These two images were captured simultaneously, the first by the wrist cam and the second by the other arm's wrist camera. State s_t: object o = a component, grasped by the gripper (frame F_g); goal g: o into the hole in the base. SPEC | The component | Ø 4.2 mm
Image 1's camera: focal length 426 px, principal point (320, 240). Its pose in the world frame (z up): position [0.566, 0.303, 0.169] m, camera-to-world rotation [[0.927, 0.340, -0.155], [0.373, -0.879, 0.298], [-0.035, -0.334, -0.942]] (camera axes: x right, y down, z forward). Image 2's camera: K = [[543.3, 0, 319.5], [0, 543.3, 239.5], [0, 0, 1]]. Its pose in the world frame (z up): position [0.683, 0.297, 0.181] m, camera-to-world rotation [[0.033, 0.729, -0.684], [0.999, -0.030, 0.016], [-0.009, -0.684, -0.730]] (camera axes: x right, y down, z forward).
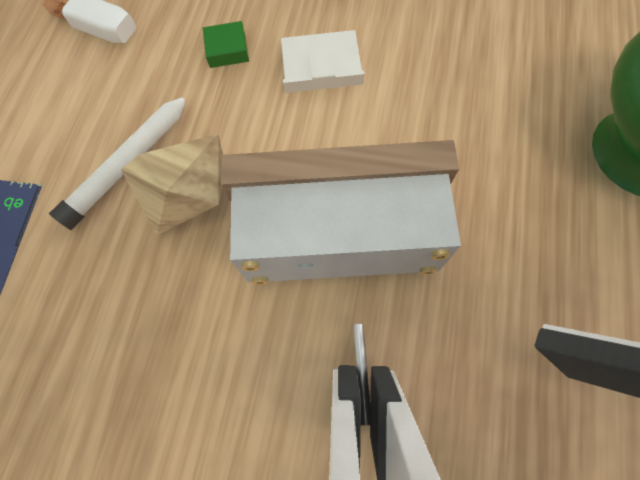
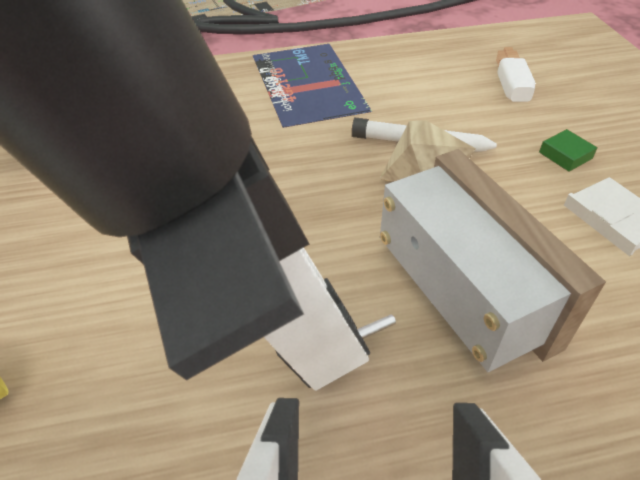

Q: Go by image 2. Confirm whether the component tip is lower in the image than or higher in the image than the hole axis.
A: Lower
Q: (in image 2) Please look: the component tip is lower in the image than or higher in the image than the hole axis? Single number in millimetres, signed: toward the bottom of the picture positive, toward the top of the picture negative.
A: 23
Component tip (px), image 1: (357, 324)
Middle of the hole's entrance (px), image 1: (305, 265)
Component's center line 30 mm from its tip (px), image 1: (365, 413)
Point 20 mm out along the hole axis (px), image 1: (308, 323)
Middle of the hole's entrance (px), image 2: (414, 242)
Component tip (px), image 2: (392, 319)
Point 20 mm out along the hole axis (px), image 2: (369, 260)
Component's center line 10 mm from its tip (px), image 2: (369, 329)
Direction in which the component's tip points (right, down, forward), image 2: [0.89, -0.33, 0.30]
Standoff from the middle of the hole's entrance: 19 mm
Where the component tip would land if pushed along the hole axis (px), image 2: (434, 300)
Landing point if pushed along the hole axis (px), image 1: (353, 274)
